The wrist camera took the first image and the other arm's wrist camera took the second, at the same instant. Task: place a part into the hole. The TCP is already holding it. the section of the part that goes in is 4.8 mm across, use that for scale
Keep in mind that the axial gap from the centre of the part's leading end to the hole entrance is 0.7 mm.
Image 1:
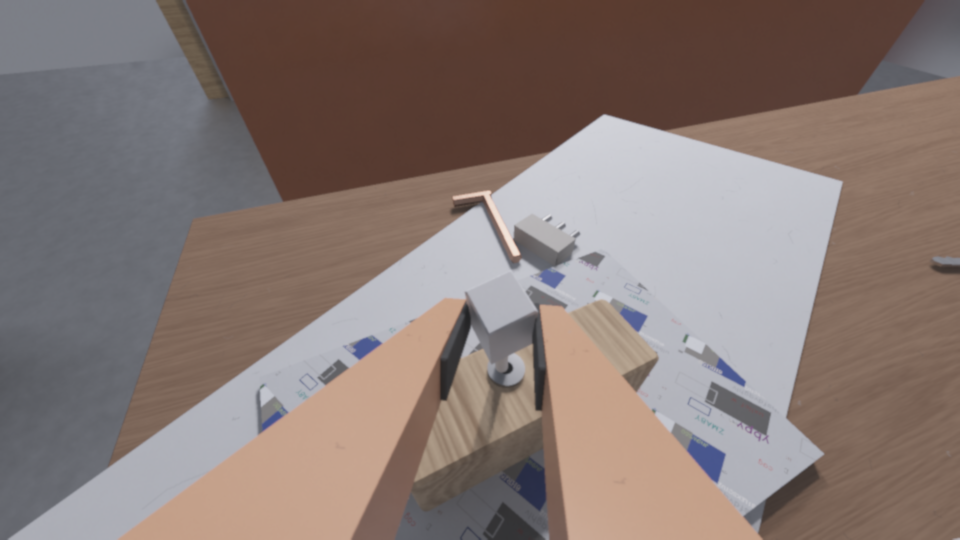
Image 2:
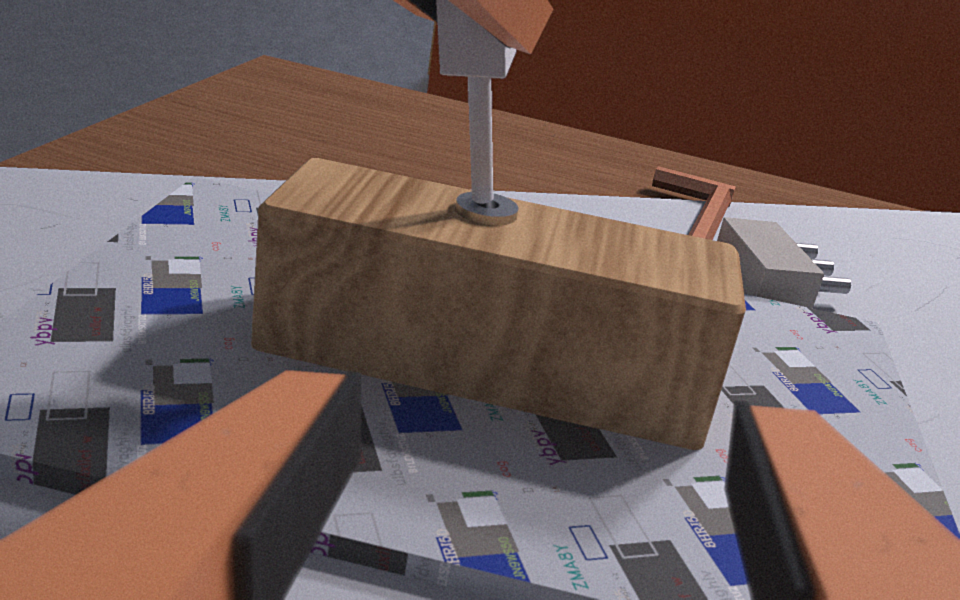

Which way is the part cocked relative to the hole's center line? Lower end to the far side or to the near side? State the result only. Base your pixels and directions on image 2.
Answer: Far side
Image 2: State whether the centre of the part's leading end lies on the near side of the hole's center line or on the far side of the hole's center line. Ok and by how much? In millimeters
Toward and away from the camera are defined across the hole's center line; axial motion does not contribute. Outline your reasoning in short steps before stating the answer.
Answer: Image 2: lower end at (482, 197), hole at (487, 203)
Image 1: lower end at (501, 365), hole at (506, 367)
Let g be the gap along the axis, d the offset away from image 2's camera, and s the offset to the right in image 2
s ≈ -1.3 mm
In image 2 it looks 1.1 mm out along the axis: 0.93 g + 0.37 d = 1.1
In image 1 it looks -1.8 mm across the axis (right is positive): -0.64 d + 0.77 s = -1.8
Solving: g = 0.7 mm, d = 1.2 mm
So: Far side, 1.2 mm
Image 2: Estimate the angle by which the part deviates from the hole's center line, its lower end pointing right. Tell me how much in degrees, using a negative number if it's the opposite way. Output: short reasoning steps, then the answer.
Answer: Lower end at (482, 197)
30 mm back along its center line: (479, 71)
If it were straight, that would be at (504, 65)
The difference has a component of 23.3 px left
At about 4.81 px/mm, that's 23.3 / 4.81 = 4.8 mm
Its tail end leans asin(4.8 / 30) = 9° that way, so its lower end points right
So: 9
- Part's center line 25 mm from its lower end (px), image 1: (501, 343)
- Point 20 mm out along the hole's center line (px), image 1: (508, 337)
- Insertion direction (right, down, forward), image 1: [0.01, 0.70, 0.72]
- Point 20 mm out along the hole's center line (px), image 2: (501, 117)
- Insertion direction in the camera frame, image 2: [-0.15, 0.88, 0.46]
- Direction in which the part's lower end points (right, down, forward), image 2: [0.02, 0.81, 0.59]
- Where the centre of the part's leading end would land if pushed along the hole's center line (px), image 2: (482, 200)
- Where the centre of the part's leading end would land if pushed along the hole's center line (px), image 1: (501, 366)
